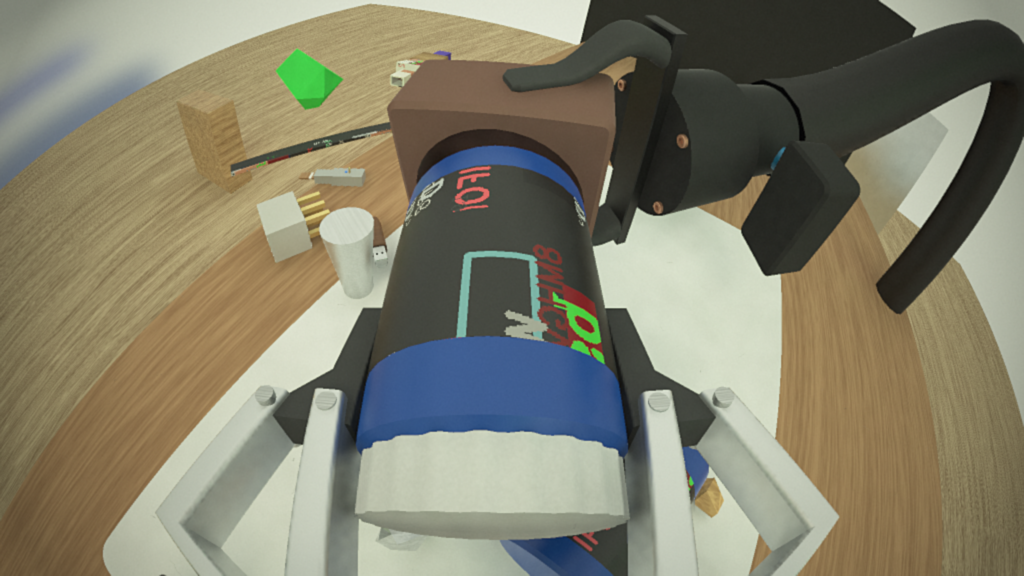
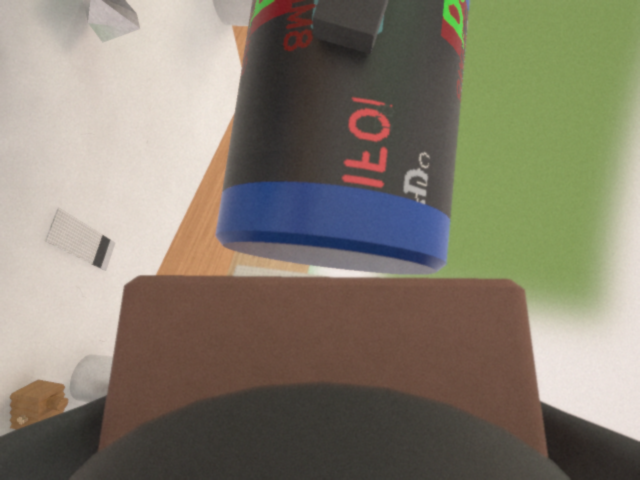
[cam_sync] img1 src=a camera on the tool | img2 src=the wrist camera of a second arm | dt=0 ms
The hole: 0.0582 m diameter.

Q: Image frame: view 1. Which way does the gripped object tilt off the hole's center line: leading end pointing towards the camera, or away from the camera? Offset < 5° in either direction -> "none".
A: away
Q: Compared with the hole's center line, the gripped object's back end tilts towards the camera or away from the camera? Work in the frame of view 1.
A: towards
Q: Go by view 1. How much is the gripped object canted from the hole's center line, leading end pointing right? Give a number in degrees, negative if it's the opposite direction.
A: -9
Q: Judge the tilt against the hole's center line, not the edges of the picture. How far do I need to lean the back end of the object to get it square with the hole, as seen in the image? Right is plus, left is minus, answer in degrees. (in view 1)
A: -9°
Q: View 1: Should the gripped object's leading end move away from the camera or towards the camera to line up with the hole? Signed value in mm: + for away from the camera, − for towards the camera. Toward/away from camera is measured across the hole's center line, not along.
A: +3.3
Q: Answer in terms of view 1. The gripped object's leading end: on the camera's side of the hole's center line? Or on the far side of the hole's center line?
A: camera's side
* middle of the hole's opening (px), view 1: x=497, y=200
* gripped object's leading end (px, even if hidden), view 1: x=496, y=218
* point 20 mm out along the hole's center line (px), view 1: x=484, y=244
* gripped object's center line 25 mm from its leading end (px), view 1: x=494, y=277
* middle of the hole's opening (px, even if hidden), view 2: x=316, y=308
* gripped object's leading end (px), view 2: x=328, y=260
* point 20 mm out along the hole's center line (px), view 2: x=317, y=229
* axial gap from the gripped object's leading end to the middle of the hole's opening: 11.3 mm
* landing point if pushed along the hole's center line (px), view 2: x=328, y=306
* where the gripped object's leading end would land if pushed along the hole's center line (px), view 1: x=503, y=194
